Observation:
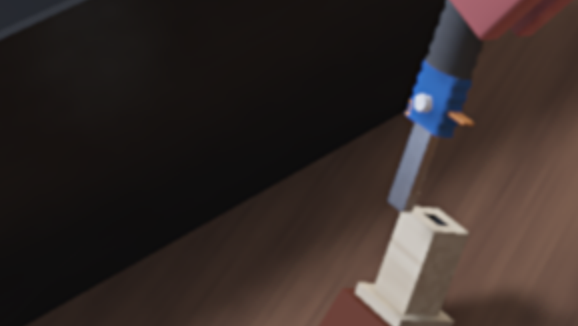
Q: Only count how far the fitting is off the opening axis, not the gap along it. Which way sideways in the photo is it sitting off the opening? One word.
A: left

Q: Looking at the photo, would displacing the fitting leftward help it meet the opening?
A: No

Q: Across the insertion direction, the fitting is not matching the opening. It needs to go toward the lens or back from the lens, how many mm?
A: Back from the lens, 8.0 mm.

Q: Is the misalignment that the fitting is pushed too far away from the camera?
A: No

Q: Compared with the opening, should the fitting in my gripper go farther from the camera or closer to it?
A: It should go farther from the camera.
